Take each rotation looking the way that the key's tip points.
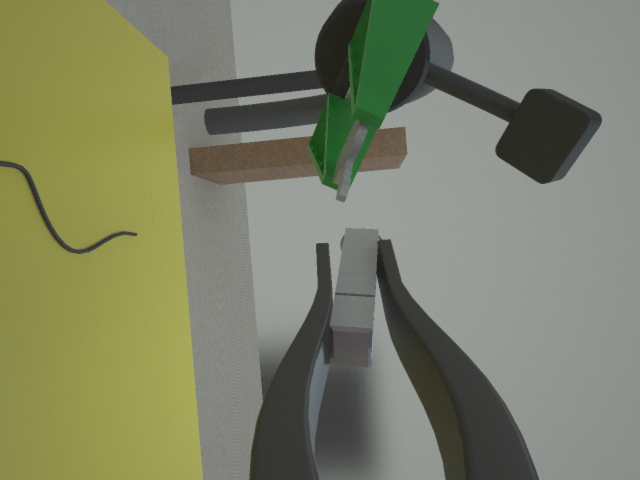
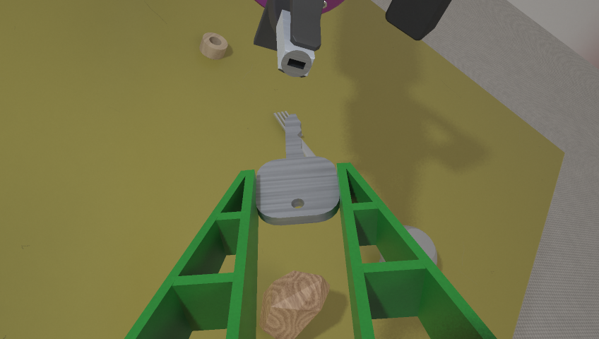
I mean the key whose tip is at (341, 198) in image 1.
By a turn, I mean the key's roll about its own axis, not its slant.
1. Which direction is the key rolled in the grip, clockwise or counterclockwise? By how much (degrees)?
0.0°
